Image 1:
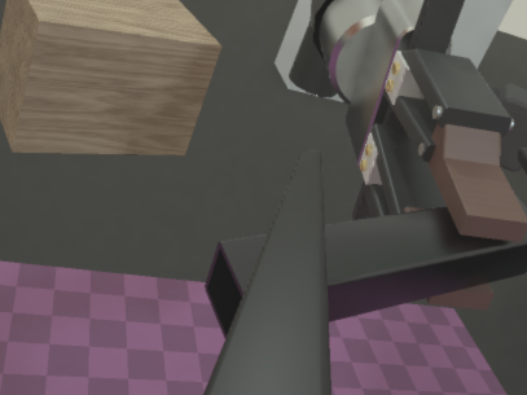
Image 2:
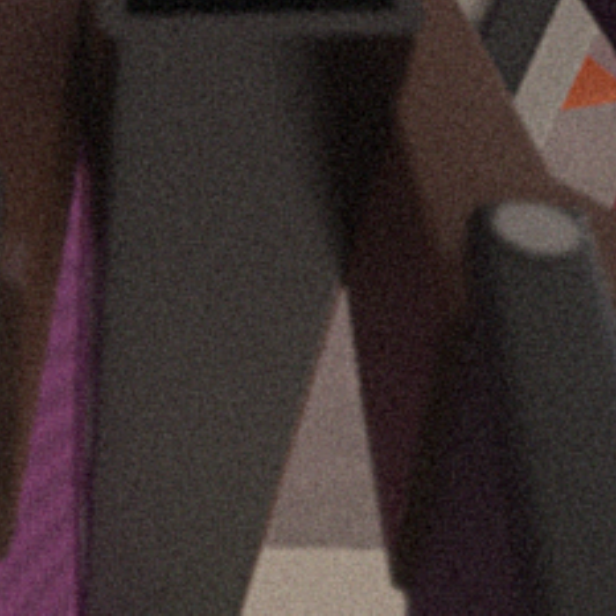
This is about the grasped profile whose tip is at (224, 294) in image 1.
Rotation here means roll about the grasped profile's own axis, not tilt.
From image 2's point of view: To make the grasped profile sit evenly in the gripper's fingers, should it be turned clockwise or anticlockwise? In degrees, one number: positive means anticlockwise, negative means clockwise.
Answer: -8
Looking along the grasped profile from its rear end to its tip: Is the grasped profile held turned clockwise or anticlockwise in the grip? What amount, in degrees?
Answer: 8° anticlockwise
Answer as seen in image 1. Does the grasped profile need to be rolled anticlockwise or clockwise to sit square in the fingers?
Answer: Anticlockwise
